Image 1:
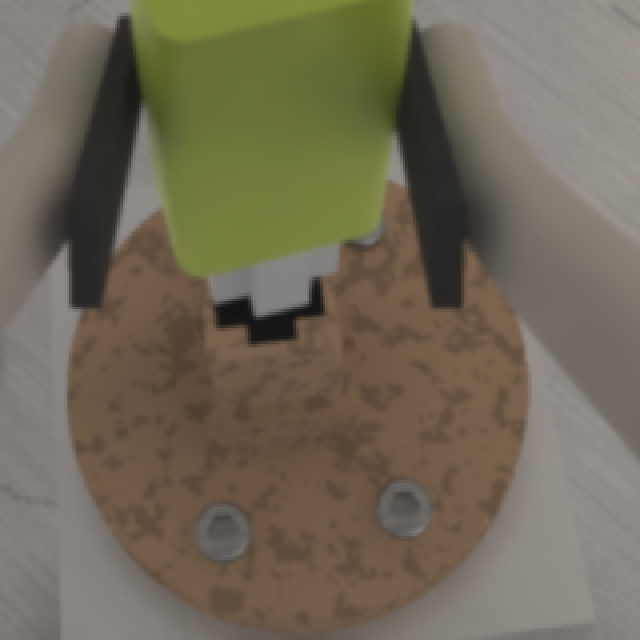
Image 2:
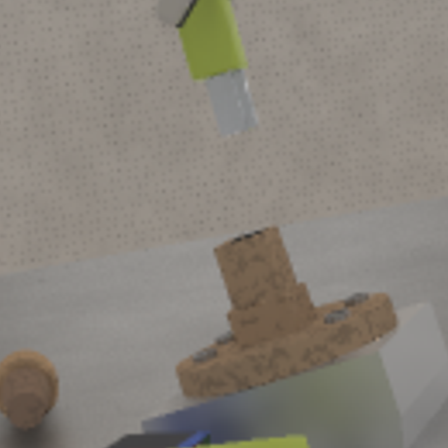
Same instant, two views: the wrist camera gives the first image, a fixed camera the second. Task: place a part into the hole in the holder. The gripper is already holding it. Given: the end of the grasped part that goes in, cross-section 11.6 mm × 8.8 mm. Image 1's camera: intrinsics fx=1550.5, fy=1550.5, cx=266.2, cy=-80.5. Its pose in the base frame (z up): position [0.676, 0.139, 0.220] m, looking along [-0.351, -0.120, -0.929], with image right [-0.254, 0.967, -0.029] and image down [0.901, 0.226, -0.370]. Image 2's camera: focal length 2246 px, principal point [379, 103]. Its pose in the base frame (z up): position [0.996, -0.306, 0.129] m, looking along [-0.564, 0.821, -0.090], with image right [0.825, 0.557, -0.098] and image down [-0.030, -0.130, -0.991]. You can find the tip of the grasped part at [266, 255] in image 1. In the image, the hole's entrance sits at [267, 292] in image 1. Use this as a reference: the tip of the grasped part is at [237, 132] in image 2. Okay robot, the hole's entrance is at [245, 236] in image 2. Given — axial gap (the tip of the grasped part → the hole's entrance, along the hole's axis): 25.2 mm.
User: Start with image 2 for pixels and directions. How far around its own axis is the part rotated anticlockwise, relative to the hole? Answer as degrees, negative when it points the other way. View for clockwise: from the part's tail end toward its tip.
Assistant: 9

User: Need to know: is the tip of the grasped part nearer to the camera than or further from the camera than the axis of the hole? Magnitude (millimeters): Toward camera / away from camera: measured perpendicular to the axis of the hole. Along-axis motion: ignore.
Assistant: 1.3 mm nearer

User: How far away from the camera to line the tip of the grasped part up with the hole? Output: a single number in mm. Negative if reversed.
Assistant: 1.3

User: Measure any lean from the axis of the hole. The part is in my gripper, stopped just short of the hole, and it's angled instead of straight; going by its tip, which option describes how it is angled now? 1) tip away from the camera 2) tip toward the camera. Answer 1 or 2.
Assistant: 2

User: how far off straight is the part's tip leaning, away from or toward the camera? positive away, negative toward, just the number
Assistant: -2°

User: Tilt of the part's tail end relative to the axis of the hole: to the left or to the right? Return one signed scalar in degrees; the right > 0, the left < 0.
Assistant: 3

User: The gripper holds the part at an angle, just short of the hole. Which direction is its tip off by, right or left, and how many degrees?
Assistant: Left, 3 degrees

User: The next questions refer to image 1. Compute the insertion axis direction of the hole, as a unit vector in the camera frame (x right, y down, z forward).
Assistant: [0.06, 0.57, 0.82]

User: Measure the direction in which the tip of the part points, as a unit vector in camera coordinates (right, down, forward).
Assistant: [0.00, 0.55, 0.84]

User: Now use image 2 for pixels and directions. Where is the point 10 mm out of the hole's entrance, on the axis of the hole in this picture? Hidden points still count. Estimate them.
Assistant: [232, 198]

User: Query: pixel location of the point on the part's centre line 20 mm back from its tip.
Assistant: [215, 54]

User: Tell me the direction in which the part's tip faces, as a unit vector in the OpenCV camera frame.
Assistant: [0.27, 0.96, 0.00]

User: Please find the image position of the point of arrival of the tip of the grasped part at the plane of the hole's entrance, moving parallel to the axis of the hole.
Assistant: [269, 229]

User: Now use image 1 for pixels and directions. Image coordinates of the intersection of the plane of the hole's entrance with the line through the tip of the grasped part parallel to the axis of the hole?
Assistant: [279, 347]
